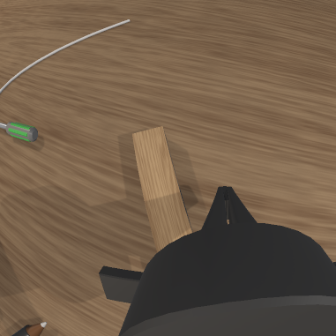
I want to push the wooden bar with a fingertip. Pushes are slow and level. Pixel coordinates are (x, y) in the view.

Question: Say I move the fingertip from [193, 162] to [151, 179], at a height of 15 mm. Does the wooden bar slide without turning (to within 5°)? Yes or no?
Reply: No
